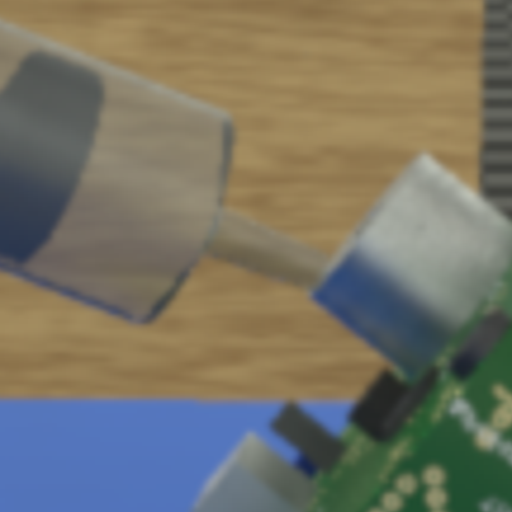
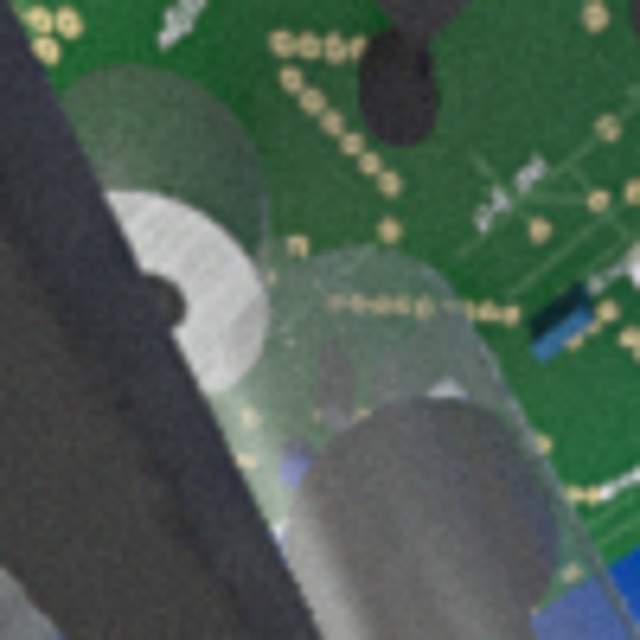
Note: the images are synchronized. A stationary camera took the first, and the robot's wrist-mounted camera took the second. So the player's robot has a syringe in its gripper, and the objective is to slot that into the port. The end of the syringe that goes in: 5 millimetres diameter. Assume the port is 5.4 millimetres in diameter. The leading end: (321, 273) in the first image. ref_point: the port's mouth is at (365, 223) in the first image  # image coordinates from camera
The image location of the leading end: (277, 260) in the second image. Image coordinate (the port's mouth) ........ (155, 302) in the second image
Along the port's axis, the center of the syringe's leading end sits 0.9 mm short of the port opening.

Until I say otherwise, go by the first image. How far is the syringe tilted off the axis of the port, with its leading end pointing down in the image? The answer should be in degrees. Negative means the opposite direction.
-16

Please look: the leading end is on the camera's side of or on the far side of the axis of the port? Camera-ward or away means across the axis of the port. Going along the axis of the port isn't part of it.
camera's side

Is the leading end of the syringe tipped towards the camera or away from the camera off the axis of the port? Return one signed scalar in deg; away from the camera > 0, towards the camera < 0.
14

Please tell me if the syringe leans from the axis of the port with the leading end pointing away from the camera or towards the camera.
away

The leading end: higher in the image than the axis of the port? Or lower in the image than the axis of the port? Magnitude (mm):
7 mm lower

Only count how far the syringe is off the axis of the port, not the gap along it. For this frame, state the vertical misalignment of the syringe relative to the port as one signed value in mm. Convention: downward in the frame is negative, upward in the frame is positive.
-7 mm

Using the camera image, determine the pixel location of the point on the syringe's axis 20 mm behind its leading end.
(139, 200)

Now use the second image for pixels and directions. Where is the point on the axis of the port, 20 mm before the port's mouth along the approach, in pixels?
(149, 496)

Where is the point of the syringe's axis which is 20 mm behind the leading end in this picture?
(367, 436)

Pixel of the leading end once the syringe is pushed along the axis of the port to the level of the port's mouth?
(277, 252)

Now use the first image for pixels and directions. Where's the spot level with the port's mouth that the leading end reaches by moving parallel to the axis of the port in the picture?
(327, 279)

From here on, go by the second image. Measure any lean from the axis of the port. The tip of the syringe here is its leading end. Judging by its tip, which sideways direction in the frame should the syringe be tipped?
Right

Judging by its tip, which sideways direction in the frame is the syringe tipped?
Left
